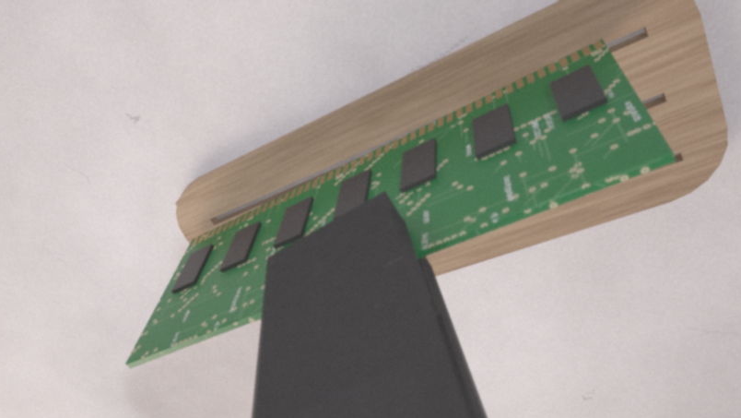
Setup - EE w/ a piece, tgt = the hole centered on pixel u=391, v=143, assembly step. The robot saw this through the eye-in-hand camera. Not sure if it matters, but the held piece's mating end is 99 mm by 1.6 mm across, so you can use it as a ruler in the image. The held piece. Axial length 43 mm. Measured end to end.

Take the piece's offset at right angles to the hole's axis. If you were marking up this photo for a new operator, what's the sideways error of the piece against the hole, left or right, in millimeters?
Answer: Left, 5 mm

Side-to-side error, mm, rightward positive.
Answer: -5 mm

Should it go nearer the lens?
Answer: Yes

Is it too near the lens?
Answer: No

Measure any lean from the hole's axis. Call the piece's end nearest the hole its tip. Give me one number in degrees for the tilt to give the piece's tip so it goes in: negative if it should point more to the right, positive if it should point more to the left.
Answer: -2°

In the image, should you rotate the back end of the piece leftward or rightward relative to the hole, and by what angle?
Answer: Leftward, 2°

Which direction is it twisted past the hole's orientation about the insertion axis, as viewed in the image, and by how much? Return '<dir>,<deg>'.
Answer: counterclockwise,2
